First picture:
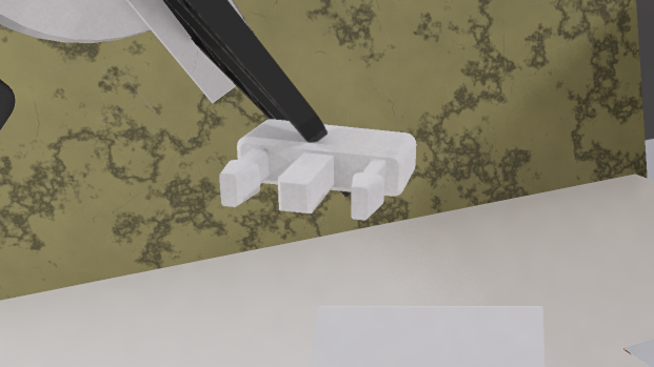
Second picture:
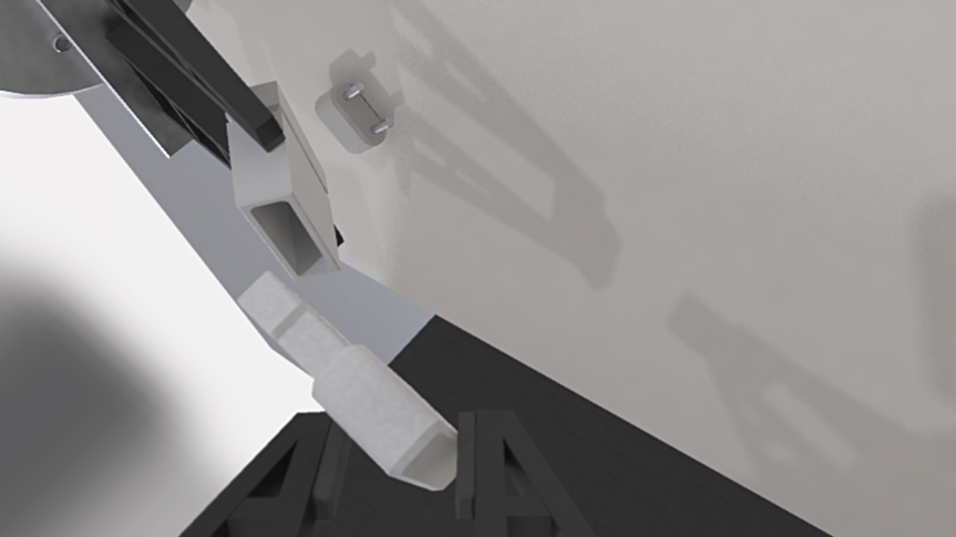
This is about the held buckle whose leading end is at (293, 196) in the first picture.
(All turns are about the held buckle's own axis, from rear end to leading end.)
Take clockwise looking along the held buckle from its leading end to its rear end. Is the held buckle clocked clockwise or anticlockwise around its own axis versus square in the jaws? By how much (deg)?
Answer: Clockwise, 10°

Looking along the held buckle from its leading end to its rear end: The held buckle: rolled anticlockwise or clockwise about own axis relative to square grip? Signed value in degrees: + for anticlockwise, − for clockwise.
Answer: -10

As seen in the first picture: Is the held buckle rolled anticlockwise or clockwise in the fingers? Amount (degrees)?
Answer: Clockwise, 10°
